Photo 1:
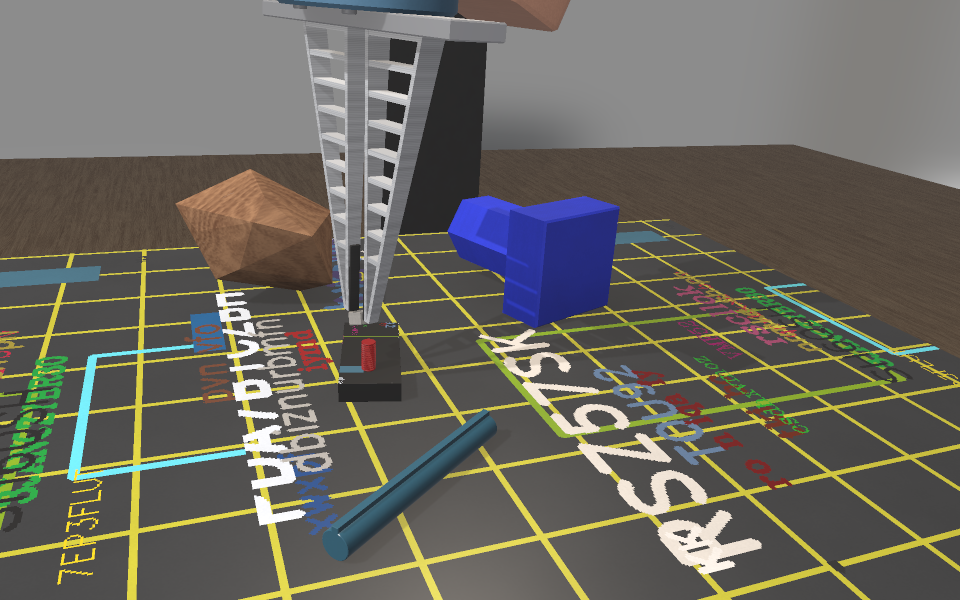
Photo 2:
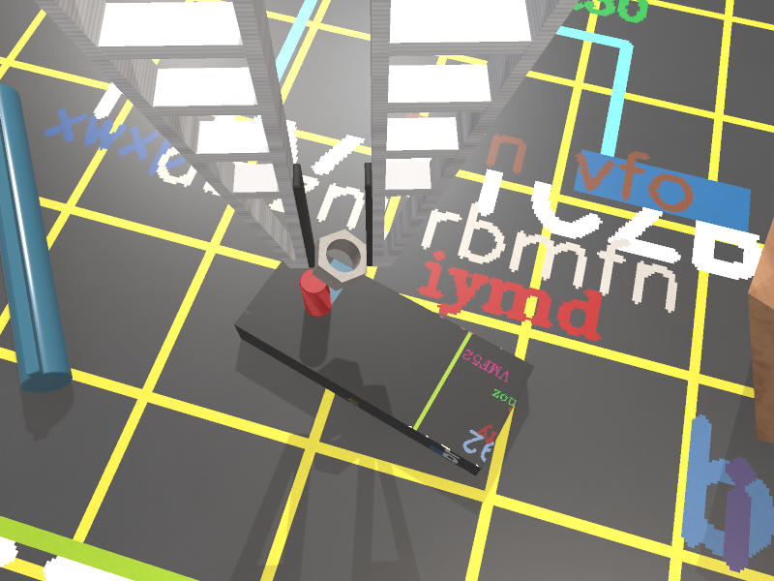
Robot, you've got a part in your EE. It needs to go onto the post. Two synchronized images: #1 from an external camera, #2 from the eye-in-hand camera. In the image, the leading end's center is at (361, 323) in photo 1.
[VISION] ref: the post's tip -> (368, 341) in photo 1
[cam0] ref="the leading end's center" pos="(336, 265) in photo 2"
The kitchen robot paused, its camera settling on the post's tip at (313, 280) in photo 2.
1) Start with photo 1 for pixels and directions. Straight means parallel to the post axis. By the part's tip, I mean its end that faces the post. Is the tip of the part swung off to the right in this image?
Yes.

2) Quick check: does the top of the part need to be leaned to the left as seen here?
No.

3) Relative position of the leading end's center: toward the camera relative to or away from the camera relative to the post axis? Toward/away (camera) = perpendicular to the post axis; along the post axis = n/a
away

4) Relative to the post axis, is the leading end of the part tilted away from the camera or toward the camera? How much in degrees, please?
toward, 18 degrees

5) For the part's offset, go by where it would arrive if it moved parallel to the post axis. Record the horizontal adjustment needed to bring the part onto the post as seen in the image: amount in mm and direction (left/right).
2.8 mm right

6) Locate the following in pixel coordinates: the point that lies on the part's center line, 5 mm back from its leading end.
(360, 311)

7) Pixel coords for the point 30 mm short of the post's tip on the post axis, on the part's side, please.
(368, 271)

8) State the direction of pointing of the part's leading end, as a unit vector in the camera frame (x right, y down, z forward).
[0.08, 0.99, 0.07]

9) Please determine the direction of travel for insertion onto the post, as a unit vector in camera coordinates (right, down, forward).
[-0.06, 0.93, 0.37]

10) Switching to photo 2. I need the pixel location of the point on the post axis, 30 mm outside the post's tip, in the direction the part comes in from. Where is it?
(299, 199)

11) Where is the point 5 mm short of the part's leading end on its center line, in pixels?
(343, 255)

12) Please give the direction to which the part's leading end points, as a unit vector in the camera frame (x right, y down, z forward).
[-0.33, 0.33, 0.88]

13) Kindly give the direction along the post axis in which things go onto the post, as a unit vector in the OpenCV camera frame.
[-0.02, 0.43, 0.90]

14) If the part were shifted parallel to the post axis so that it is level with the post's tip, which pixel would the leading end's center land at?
(338, 279)

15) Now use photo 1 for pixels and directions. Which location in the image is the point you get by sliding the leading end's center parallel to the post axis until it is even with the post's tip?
(361, 337)

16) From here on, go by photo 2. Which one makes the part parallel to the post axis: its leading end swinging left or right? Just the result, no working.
right
